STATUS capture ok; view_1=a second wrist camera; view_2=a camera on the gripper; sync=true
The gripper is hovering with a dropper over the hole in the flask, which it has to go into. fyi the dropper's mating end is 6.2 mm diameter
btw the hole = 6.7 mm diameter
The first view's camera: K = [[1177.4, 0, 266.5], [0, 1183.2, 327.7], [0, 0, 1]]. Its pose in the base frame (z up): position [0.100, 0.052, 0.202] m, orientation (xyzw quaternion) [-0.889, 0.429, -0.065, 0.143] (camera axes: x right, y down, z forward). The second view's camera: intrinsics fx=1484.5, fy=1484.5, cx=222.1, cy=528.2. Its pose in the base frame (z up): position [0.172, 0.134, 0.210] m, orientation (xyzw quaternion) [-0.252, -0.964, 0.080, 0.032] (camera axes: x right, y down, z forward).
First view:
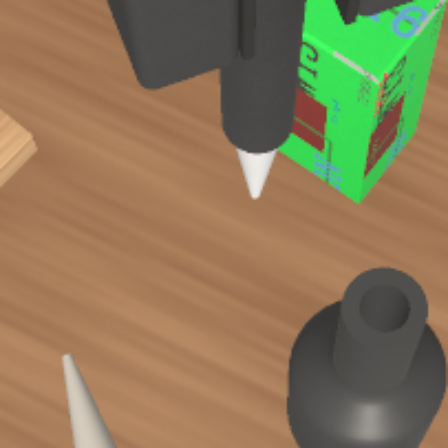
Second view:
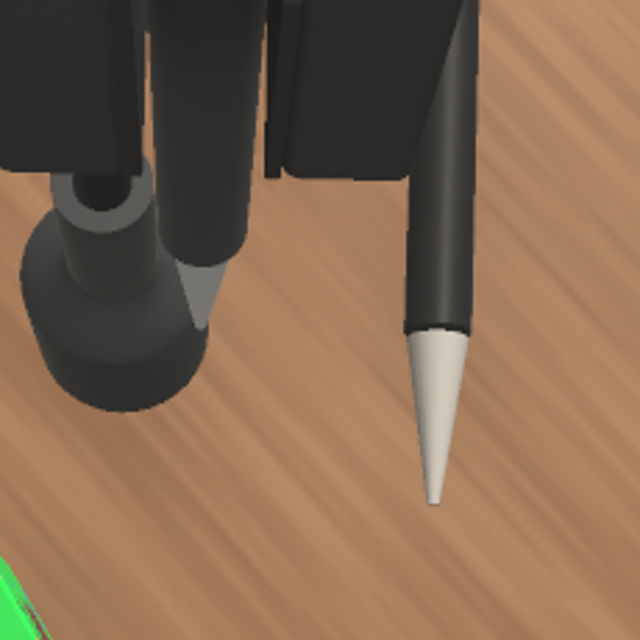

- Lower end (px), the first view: [255, 193]
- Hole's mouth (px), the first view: [384, 308]
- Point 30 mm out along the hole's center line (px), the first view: [409, 217]
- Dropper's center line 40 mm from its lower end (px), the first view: [259, 47]
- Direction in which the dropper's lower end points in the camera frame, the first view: [-0.02, 0.24, 0.97]
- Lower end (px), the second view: [200, 323]
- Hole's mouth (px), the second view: [102, 182]
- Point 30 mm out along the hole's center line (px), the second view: [82, 50]
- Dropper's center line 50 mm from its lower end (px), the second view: [205, 59]
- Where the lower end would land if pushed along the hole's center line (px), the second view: [200, 345]
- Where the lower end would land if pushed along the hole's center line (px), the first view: [256, 217]
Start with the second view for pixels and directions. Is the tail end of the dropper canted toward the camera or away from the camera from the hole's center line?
Away
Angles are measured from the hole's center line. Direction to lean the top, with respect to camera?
Toward the camera.
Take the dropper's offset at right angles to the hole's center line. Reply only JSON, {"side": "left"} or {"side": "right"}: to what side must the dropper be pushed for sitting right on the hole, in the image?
{"side": "left"}
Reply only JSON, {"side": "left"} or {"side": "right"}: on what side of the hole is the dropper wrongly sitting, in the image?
{"side": "right"}
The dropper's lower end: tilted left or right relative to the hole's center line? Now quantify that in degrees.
Left, 0.3 degrees
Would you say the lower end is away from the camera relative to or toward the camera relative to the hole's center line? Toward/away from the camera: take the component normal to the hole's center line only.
Toward
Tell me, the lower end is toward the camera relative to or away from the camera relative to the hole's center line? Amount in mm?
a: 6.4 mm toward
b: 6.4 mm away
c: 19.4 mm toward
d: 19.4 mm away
c
